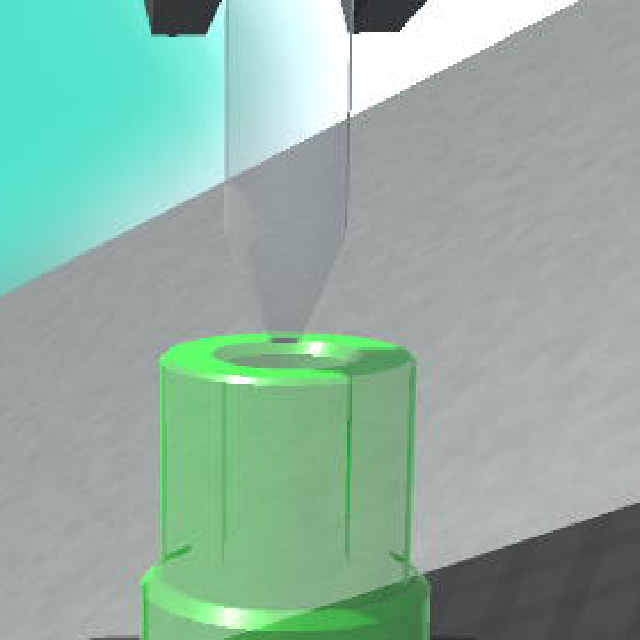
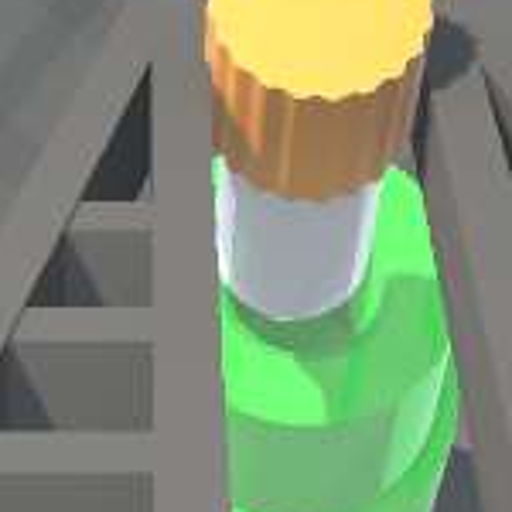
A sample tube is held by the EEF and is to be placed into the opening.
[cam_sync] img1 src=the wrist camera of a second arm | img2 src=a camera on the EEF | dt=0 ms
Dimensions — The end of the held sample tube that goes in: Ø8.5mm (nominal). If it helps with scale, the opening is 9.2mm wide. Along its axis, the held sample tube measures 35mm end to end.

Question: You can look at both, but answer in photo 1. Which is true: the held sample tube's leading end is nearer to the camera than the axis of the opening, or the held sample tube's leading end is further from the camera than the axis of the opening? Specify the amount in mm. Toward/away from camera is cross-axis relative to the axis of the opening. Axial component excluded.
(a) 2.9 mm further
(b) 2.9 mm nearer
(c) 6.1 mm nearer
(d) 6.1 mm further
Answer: b
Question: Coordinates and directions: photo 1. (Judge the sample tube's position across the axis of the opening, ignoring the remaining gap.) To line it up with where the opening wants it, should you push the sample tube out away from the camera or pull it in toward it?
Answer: Push out
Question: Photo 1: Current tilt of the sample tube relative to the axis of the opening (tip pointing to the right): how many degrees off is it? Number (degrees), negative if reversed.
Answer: 0
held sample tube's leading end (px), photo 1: (284, 340)
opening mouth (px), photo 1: (287, 354)
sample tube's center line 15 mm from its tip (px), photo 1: (287, 119)
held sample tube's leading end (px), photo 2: (285, 303)
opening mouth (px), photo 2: (304, 273)
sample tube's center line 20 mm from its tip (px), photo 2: (303, 144)
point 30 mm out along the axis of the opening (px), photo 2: (337, 17)
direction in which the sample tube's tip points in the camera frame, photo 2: [-0.02, 0.53, 0.85]
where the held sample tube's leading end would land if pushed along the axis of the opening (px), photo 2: (283, 314)
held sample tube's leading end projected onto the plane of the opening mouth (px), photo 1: (284, 362)
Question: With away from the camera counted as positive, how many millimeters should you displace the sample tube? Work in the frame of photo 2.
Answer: 2.8 mm
